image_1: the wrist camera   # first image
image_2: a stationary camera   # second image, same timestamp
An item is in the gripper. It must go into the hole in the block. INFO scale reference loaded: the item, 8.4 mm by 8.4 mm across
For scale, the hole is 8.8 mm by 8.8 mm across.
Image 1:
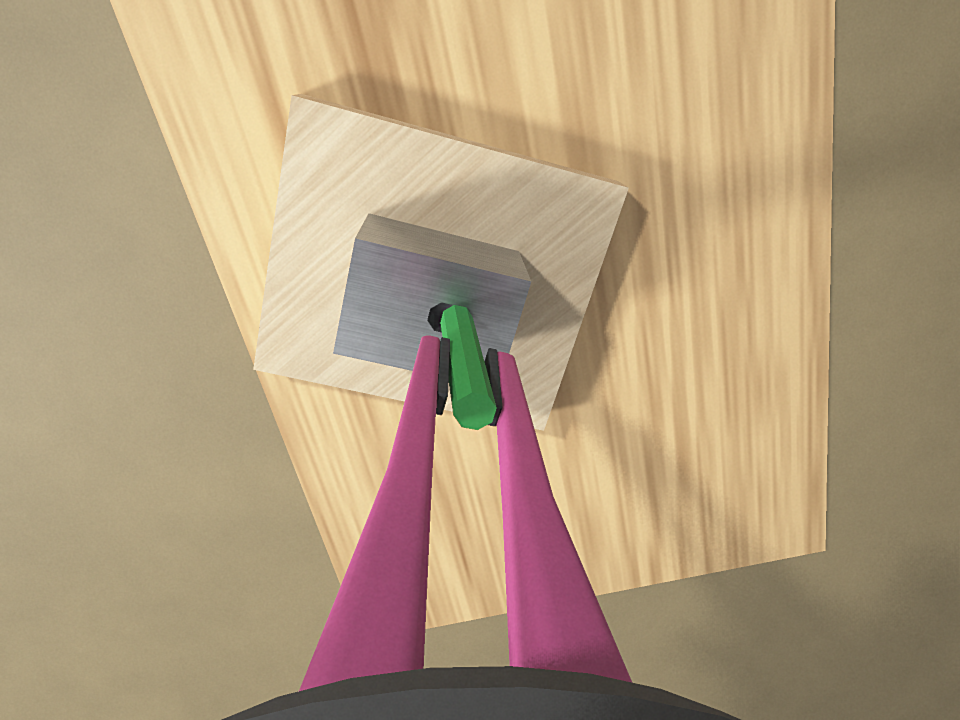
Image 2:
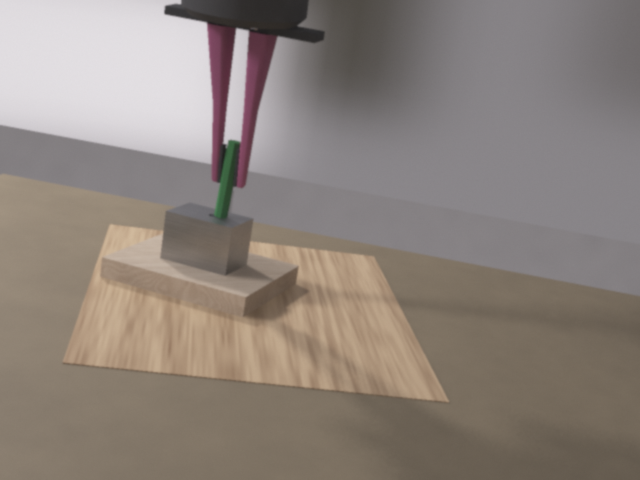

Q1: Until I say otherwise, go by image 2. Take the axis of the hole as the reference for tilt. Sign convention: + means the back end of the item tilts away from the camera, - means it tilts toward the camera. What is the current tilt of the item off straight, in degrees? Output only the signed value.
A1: -1.6

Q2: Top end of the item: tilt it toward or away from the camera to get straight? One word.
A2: away

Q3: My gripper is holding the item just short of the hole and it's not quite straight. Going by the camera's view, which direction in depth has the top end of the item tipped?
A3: Toward the camera

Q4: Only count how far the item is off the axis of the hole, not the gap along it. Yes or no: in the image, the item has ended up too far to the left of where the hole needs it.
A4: No

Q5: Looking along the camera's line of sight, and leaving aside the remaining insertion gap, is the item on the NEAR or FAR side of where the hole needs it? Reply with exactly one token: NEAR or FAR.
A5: NEAR

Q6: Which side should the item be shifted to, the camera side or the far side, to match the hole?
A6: The far side, 1.0 mm.

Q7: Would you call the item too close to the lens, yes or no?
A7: Yes

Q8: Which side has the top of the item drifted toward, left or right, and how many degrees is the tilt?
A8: Right, 3.0°
